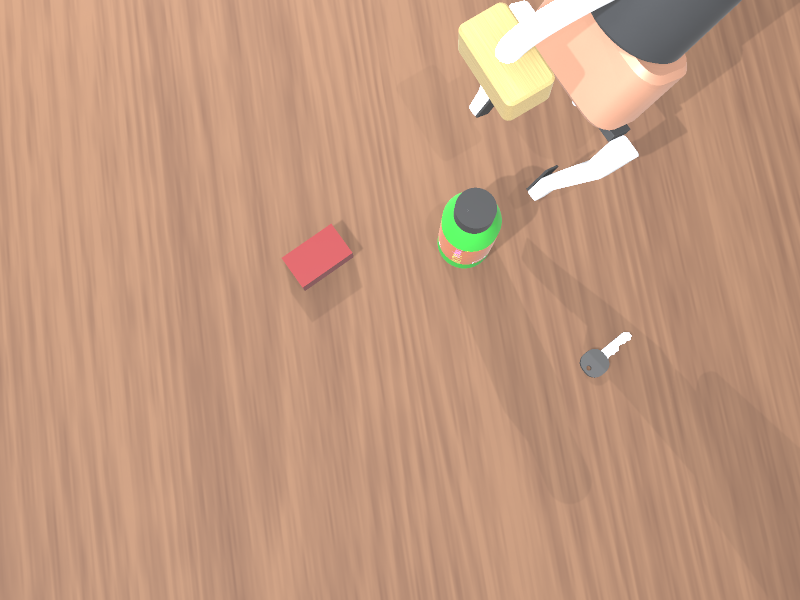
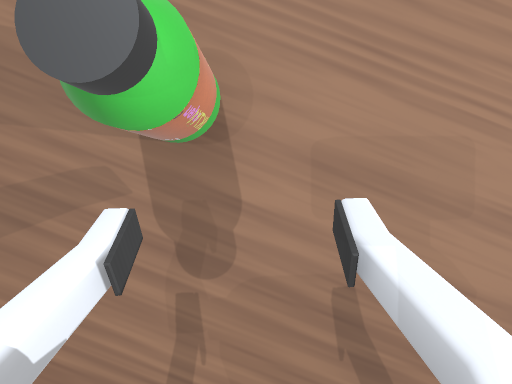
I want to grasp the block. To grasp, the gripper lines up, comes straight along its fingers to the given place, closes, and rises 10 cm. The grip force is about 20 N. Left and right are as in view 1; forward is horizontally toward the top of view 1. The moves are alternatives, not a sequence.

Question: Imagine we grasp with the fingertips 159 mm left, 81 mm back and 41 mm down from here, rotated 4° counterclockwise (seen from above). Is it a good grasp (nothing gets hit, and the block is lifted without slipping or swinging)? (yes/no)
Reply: no

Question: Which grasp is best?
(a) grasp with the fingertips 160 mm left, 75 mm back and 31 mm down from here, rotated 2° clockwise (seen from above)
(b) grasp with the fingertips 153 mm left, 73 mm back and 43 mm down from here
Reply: (b)

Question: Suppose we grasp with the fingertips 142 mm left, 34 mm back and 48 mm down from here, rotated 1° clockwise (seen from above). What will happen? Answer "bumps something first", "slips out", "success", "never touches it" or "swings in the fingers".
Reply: bumps something first

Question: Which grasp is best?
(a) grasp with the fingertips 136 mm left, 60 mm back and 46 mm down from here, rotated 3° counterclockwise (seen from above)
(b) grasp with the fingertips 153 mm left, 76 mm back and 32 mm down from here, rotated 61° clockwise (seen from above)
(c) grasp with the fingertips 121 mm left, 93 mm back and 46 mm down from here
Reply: (a)

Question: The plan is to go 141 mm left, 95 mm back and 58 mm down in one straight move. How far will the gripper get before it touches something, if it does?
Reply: About 27 mm

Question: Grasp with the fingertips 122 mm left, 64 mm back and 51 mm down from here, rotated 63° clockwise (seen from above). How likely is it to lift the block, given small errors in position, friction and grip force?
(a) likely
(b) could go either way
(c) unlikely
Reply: c

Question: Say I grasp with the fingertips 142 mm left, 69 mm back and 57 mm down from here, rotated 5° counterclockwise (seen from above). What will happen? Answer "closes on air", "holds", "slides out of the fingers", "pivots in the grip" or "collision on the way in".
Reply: collision on the way in
